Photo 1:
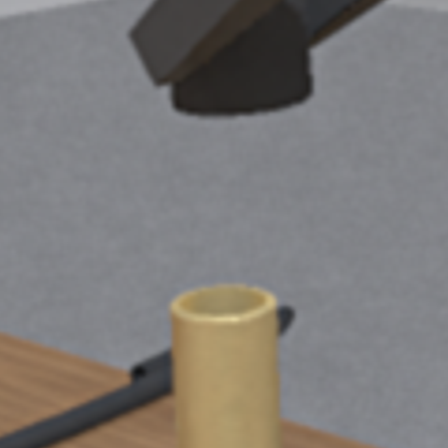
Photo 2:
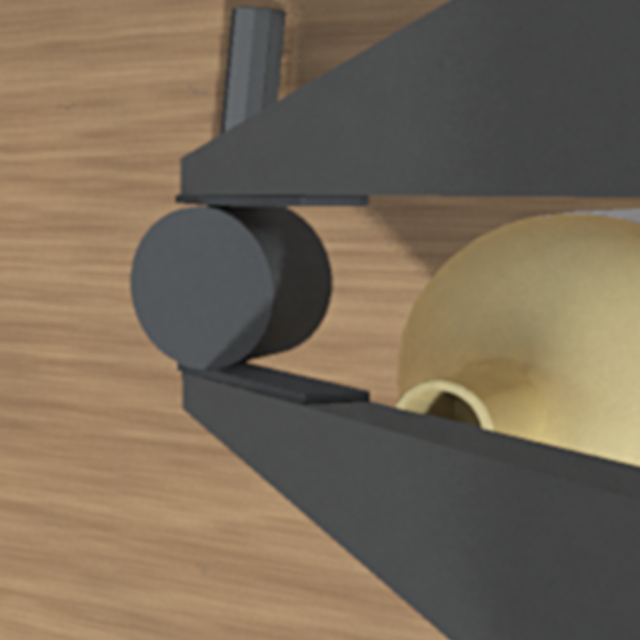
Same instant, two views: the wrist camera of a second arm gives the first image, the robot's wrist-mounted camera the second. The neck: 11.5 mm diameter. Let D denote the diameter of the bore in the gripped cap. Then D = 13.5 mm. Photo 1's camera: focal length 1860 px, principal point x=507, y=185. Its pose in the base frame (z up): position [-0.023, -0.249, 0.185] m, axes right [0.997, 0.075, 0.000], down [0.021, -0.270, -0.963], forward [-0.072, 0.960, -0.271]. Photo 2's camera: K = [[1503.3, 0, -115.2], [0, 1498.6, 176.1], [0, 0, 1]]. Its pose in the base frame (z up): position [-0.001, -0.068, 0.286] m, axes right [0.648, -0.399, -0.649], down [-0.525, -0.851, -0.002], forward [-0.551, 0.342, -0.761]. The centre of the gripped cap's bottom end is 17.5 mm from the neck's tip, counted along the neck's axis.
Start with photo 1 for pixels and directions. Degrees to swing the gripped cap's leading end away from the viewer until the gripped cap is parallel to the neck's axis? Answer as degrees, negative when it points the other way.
1
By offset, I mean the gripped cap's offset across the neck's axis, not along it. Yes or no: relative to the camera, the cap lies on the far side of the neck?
Yes
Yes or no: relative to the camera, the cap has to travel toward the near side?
Yes
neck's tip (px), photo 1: x=223, y=301
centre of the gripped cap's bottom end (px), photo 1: x=243, y=100
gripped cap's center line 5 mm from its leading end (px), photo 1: x=239, y=59
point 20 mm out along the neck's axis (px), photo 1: x=215, y=124
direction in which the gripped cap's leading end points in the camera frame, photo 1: [0.06, 0.96, 0.27]
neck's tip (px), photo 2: x=440, y=431
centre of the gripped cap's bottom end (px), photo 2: x=262, y=277
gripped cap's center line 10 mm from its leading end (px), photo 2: x=213, y=285
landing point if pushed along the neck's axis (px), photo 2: x=330, y=270
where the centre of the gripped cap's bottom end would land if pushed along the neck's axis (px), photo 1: x=248, y=242
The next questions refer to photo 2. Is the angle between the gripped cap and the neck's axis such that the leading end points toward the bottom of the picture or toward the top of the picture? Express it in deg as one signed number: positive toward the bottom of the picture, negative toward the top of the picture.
-1
